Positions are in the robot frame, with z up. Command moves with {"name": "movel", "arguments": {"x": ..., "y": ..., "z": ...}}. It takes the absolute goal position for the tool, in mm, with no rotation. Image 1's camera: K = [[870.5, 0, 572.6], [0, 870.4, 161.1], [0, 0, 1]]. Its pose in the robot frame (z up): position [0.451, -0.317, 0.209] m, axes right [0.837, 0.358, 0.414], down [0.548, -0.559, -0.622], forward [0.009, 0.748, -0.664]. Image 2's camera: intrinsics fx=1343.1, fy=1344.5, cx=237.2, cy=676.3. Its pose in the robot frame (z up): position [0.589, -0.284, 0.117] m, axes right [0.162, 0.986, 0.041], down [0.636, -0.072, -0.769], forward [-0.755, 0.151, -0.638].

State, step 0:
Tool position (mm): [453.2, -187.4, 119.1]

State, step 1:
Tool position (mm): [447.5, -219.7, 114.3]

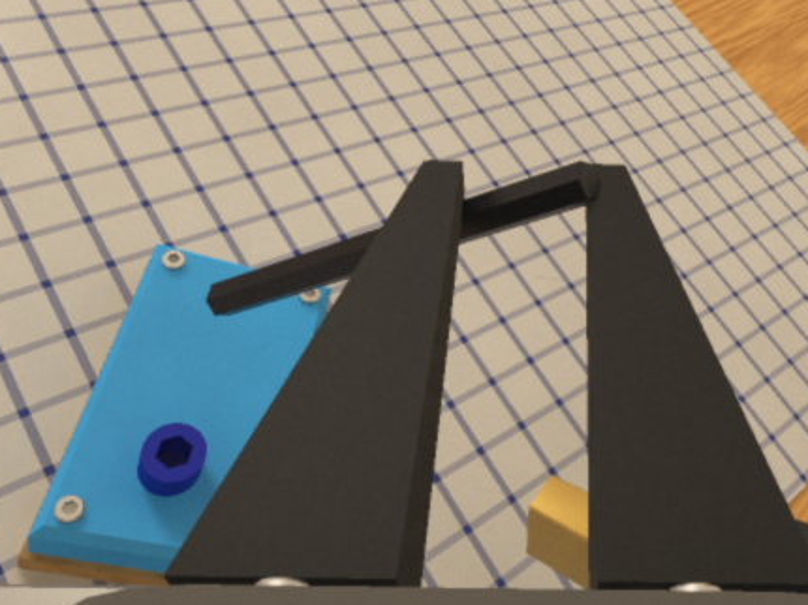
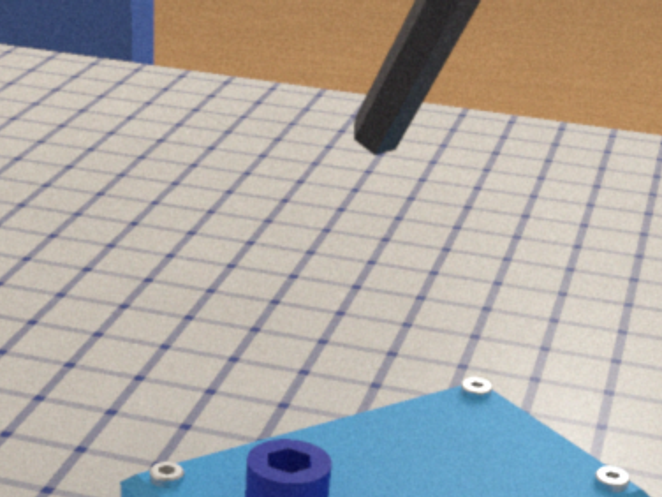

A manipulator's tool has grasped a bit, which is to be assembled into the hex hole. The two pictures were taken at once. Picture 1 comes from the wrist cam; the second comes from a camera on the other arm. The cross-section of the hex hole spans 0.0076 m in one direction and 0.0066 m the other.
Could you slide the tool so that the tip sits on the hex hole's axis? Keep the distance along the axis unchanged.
{"name": "movel", "arguments": {"x": 451.2, "y": -228.7, "z": 114.3}}
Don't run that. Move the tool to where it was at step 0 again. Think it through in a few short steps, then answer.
Now at [447.5, -219.7, 114.3]
Move by [5.7, 32.3, 4.8]
x: 447.5 + 5.7 = 453.2
y: -219.7 + 32.3 = -187.4
z: 114.3 + 4.8 = 119.1
So: {"name": "movel", "arguments": {"x": 453.2, "y": -187.4, "z": 119.1}}
